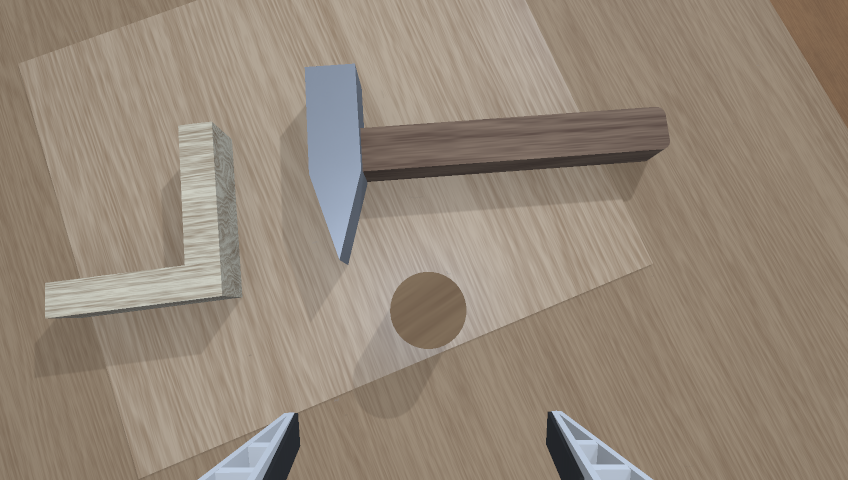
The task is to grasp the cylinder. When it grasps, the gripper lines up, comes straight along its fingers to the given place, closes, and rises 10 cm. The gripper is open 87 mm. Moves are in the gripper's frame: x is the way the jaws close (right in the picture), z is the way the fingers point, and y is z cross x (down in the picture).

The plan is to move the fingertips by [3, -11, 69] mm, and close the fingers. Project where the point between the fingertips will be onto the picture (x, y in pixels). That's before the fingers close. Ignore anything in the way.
[428, 325]

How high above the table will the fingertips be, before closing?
39 mm

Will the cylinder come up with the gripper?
No.
